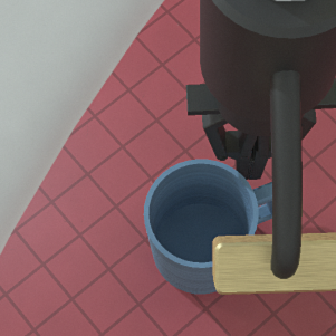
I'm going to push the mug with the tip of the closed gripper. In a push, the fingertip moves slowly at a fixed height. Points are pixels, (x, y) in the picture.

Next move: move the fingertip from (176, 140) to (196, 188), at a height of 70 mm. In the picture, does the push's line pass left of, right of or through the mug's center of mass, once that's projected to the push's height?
Through it

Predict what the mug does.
It slides along with almost no turn.
